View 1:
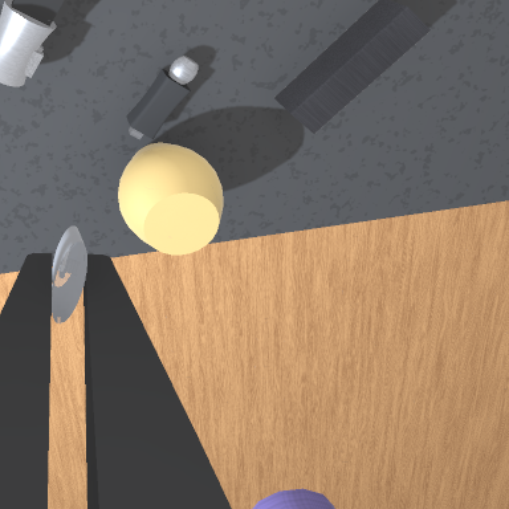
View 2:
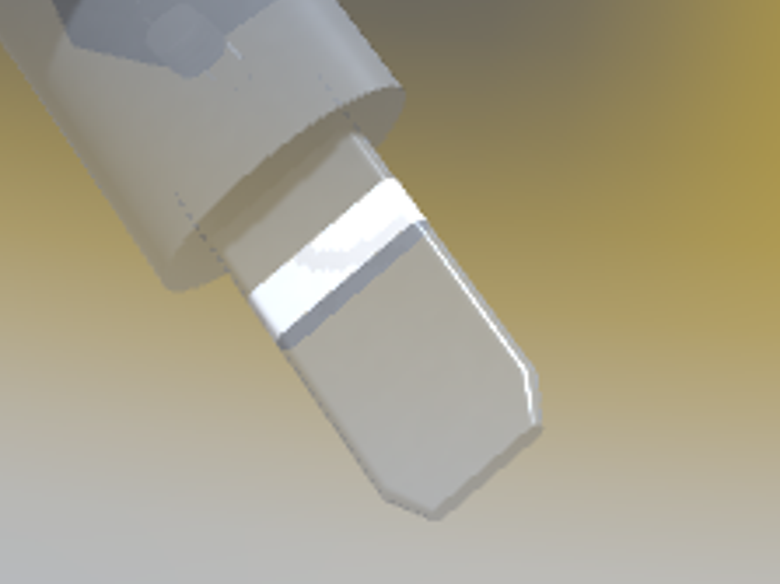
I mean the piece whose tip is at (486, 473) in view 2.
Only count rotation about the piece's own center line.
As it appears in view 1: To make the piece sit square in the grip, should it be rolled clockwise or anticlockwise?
anticlockwise

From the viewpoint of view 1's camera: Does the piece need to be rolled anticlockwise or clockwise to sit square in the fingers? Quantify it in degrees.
anticlockwise, 16.7°

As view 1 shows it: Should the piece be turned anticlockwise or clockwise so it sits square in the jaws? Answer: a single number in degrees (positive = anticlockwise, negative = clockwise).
16.7

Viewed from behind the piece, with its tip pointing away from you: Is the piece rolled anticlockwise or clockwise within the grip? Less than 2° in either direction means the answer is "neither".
clockwise

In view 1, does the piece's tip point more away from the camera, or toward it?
away
